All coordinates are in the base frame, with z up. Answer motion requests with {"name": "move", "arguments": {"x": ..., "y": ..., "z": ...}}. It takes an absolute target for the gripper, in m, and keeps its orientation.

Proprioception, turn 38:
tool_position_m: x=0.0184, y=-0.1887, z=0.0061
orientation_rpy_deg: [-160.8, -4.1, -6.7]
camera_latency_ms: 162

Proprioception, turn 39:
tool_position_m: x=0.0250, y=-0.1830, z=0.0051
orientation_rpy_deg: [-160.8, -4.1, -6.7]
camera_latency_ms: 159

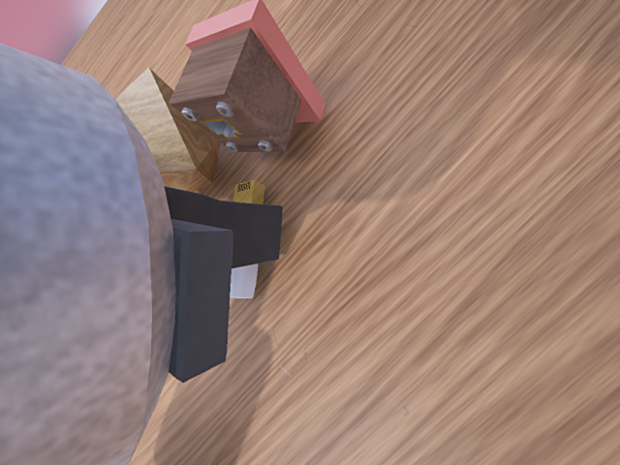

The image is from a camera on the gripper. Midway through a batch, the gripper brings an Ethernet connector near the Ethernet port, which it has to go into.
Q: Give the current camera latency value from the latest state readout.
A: 159 ms
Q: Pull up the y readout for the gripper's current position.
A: -0.1830
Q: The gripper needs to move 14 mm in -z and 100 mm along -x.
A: {"name": "move", "arguments": {"x": -0.0750, "y": -0.1830, "z": -0.0089}}
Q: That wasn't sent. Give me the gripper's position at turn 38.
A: x=0.0184, y=-0.1887, z=0.0061
